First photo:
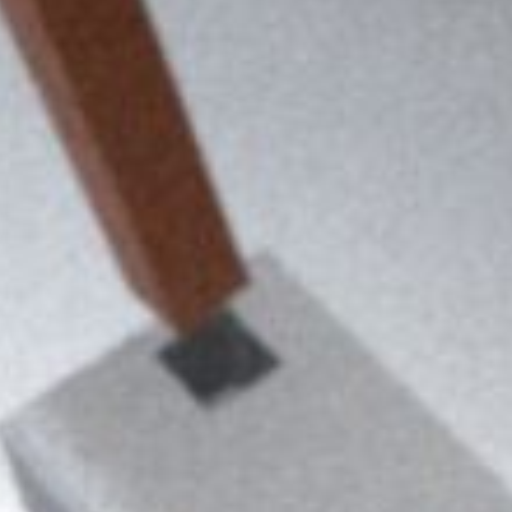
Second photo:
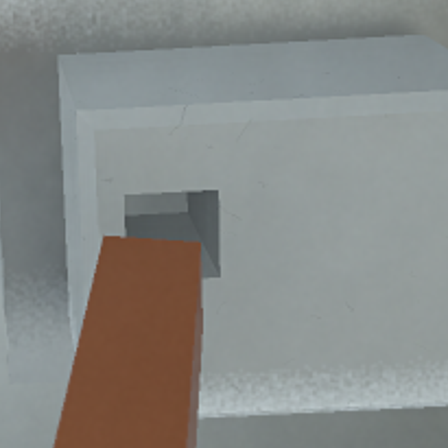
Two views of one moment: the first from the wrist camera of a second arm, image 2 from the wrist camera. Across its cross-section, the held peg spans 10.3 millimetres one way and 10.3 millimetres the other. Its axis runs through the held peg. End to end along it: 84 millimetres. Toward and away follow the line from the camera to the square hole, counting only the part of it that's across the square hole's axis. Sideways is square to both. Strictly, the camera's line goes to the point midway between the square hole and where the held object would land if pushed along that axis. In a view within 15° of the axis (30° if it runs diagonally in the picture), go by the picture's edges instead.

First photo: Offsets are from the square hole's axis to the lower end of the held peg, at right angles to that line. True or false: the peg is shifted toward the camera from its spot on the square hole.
False

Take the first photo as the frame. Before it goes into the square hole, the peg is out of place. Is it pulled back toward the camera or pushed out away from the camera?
Pushed out

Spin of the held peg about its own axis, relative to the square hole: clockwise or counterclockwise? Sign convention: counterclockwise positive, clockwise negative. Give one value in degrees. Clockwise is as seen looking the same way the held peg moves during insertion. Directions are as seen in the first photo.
1

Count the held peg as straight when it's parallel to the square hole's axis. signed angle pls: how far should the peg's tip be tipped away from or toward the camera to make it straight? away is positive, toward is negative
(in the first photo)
+11°

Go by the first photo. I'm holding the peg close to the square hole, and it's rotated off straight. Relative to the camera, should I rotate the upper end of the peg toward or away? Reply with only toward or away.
toward

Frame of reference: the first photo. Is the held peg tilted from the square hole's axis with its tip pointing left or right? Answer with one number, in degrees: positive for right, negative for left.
12

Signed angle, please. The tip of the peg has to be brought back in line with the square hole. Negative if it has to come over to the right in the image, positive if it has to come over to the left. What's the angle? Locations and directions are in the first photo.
12°

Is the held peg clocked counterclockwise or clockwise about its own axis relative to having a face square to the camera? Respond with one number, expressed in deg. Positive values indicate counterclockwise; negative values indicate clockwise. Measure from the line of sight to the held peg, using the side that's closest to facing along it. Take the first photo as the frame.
20

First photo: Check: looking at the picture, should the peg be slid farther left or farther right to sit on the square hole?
Farther right
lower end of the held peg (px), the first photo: [190, 288]
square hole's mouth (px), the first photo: [218, 358]
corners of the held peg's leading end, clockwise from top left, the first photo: [130, 294], [200, 243], [252, 283], [180, 336]
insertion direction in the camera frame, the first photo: [0.03, 0.48, 0.88]
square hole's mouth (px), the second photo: [172, 236]
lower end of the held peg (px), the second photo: [153, 281]
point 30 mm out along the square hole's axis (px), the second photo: [241, 391]
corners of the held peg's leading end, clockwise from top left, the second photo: [103, 235], [201, 242], [203, 327], [107, 318]
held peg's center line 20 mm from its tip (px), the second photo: [135, 407]
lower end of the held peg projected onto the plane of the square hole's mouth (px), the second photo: [137, 239]
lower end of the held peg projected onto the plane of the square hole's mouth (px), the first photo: [196, 337]
